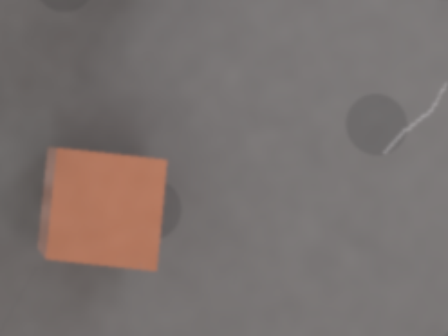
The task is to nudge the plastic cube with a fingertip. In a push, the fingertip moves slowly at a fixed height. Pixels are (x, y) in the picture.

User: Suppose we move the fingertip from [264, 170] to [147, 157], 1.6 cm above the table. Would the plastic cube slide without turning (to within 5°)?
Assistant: No
